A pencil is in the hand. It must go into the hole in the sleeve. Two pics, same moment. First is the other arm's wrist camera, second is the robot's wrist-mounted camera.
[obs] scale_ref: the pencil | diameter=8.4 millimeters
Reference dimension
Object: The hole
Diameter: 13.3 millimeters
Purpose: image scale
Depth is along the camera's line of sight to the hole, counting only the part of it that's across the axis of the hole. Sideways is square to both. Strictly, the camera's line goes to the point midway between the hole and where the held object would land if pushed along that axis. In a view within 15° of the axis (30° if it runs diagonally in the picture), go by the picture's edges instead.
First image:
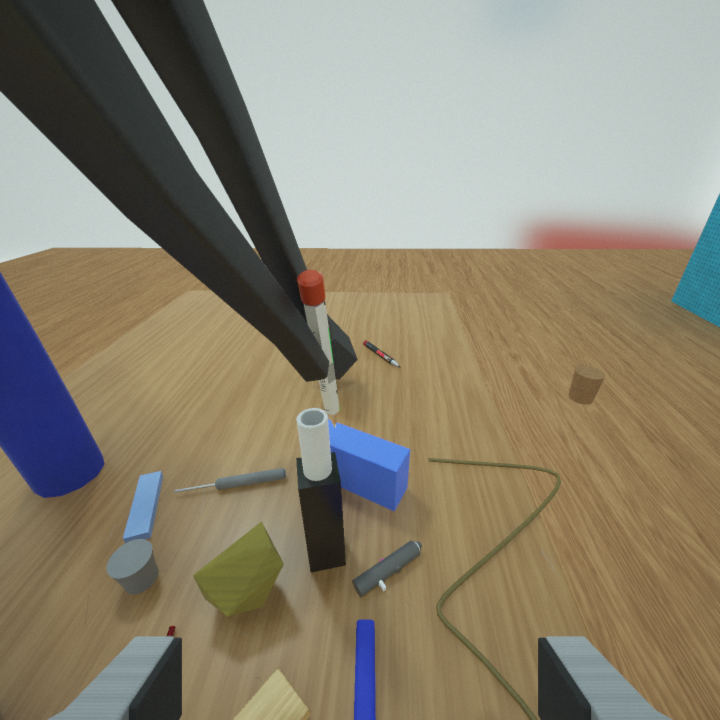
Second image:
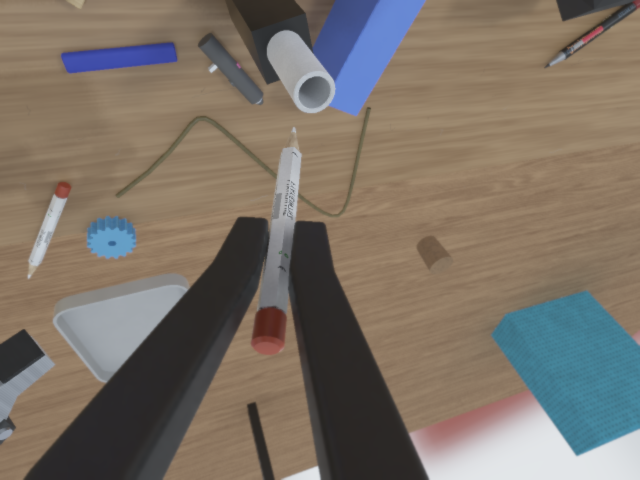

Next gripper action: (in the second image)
Tilt the pencil's rear end 18 deg right and 11 deg away from the camera, pivoting on its leading end. Shift the pencil 14 mm right and 8 mm toward the camera. Then push it straight in.

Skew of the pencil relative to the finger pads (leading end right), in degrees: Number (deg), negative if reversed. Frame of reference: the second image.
0
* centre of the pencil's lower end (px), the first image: [335, 427]
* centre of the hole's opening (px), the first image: [312, 417]
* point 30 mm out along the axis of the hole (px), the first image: [307, 371]
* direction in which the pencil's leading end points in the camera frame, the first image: [0.03, 0.63, 0.78]
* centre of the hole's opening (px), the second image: [314, 93]
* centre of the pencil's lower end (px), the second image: [294, 128]
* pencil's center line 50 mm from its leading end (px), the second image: [284, 210]
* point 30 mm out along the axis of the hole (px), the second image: [342, 134]
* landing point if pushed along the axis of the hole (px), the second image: [293, 127]
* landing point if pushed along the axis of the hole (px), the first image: [335, 428]

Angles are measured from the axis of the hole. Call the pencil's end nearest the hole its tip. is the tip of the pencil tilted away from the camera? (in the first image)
yes

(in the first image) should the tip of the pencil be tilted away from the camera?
no
